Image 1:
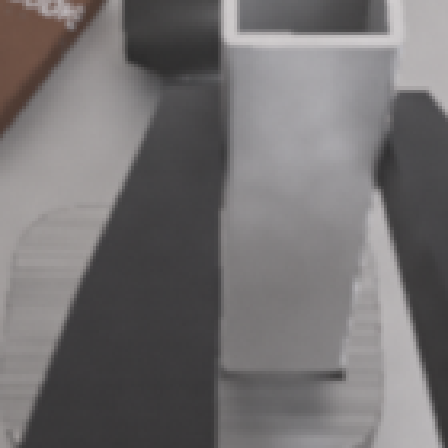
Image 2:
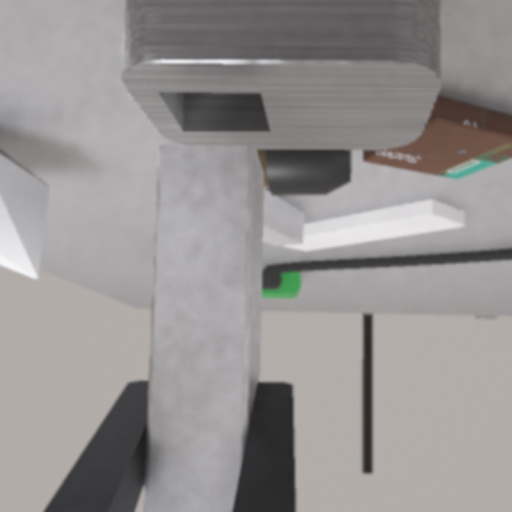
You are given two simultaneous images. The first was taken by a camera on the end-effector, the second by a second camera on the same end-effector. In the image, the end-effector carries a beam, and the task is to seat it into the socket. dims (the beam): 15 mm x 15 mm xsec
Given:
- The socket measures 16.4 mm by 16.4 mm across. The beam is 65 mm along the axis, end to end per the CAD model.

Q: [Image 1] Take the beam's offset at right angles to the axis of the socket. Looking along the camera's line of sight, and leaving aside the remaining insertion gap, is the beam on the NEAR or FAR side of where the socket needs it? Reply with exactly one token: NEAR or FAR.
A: NEAR
